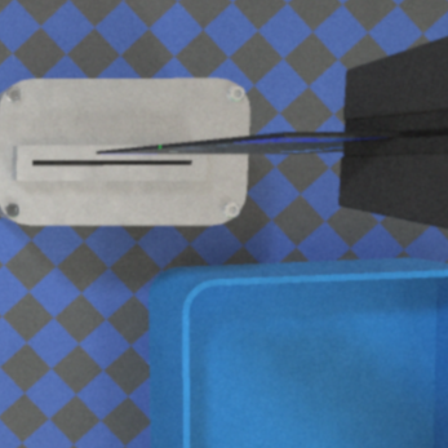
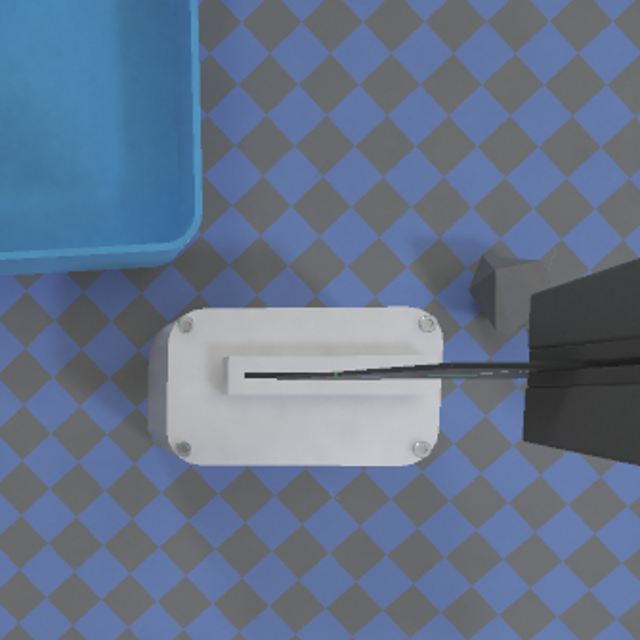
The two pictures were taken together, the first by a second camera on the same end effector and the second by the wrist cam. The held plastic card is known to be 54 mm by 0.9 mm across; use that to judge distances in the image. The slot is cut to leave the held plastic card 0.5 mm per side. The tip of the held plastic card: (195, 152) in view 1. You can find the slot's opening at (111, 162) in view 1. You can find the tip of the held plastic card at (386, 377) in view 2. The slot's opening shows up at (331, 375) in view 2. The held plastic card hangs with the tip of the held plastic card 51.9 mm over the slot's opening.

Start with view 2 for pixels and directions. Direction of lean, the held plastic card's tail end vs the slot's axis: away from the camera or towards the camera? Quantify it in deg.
0.9° towards
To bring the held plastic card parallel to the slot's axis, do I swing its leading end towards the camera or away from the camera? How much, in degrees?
0.9° towards
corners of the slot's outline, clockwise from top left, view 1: (33, 160), (190, 159), (190, 165), (33, 165)
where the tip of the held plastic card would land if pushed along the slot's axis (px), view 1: (127, 156)
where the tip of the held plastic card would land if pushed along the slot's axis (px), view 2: (314, 381)
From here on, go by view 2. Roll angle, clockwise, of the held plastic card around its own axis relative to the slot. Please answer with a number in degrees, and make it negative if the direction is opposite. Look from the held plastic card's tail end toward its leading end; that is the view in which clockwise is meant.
0.0
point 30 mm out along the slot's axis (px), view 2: (371, 372)
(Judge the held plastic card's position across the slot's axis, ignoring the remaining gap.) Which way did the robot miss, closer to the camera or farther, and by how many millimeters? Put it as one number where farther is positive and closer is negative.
-6 mm
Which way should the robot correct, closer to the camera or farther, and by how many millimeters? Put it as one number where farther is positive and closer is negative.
+6 mm
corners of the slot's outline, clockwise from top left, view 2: (246, 372), (418, 371), (418, 378), (246, 378)
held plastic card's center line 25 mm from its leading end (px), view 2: (435, 375)
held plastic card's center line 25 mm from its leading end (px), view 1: (245, 149)
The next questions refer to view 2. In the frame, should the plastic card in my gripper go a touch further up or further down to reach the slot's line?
up
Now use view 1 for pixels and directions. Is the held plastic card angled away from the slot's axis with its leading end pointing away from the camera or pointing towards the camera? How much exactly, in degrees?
0.9° towards
